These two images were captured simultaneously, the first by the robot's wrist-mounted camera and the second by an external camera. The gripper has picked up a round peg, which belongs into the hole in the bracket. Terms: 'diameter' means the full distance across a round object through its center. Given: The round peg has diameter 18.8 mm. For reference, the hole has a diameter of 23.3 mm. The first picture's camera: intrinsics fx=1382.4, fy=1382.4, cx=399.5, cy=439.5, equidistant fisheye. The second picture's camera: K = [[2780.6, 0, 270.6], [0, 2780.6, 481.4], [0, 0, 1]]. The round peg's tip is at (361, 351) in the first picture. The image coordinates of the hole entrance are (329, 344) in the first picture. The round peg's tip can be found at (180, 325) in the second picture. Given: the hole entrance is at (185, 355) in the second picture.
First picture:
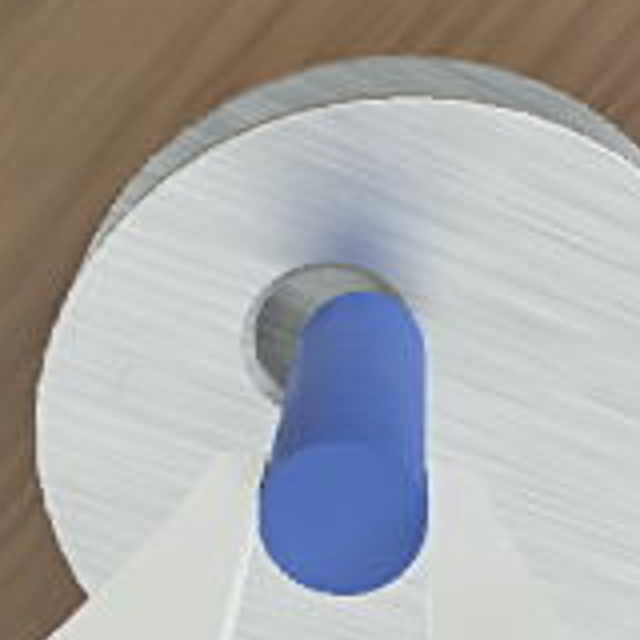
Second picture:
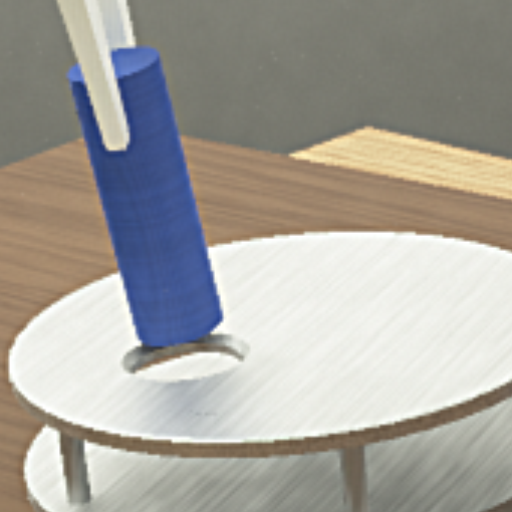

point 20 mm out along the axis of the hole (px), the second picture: (174, 264)
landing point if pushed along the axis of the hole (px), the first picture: (361, 338)
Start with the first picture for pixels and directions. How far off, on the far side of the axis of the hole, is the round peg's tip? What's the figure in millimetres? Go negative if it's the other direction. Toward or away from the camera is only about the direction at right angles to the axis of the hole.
-0.9
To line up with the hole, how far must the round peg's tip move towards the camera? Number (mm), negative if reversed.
-0.9
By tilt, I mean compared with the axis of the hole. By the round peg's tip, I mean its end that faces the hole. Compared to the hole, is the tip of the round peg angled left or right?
Right.
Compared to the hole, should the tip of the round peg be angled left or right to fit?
Left.
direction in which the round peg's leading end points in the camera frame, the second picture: [0.21, 0.87, 0.44]
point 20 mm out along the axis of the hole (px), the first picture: (328, 404)
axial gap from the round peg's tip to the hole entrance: 4.9 mm
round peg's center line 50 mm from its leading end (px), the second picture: (122, 101)
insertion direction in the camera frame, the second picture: [0.10, 0.91, 0.40]
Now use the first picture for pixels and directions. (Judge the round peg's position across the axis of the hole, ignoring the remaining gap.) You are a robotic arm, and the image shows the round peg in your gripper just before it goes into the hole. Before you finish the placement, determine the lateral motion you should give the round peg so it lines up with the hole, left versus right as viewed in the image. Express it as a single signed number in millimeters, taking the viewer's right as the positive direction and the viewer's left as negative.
-4.9 mm
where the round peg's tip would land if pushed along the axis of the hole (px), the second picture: (182, 347)
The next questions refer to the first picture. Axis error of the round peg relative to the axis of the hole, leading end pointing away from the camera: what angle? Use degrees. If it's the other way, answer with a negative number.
6
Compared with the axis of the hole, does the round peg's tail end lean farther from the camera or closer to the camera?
closer
